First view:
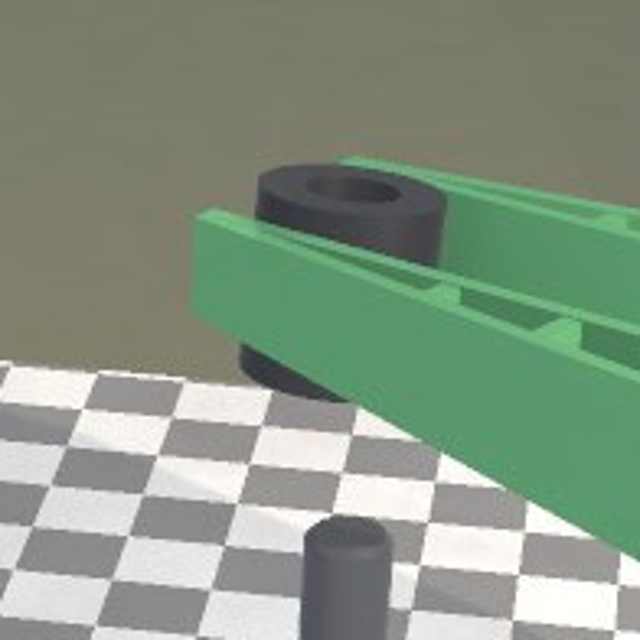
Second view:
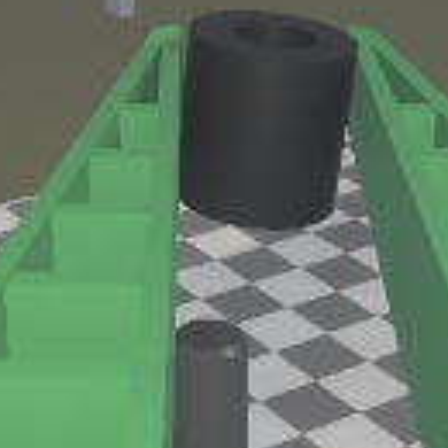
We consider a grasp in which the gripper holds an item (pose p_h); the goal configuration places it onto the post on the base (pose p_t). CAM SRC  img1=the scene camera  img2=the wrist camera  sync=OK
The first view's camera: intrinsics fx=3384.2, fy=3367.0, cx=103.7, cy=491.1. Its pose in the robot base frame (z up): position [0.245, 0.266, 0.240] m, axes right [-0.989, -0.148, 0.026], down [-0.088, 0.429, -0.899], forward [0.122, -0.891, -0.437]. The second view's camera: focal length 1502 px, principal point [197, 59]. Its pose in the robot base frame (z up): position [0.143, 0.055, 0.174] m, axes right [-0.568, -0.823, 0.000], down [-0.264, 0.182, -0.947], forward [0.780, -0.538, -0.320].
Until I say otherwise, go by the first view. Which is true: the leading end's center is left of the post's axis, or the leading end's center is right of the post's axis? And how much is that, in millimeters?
Left, 2.8 mm
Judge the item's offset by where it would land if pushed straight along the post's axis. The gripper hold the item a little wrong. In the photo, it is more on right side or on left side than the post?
Left side
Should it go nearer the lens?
Yes
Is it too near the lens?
No
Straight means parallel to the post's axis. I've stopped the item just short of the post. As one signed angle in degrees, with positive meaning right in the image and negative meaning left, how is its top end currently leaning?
3°
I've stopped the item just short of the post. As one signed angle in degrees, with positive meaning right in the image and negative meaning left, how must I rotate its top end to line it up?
-3°
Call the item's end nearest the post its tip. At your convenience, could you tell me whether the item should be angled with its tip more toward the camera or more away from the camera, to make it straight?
Away
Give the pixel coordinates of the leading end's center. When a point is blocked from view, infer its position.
[330, 373]
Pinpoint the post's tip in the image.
[349, 531]
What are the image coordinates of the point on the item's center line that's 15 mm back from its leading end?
[348, 226]
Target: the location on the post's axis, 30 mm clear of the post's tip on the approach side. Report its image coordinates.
[368, 244]
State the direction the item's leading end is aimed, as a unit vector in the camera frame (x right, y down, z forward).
[-0.09, 0.93, 0.34]
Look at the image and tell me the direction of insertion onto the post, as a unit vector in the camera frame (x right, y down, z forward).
[-0.03, 0.90, 0.44]
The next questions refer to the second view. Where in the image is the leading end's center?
[252, 196]
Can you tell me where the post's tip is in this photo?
[208, 333]
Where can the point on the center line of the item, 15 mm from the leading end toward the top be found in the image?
[270, 67]
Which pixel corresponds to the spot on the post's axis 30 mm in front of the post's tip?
[209, 72]
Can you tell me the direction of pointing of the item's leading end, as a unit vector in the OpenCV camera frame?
[-0.12, 0.95, 0.30]
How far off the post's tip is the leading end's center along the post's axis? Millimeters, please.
13.0 mm
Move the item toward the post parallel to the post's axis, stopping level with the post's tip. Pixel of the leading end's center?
[251, 301]
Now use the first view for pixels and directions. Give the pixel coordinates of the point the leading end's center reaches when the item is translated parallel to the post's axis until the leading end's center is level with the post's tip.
[323, 493]
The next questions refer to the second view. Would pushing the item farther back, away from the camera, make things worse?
Yes
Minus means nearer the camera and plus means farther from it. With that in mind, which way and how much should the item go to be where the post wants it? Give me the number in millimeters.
-7.4 mm
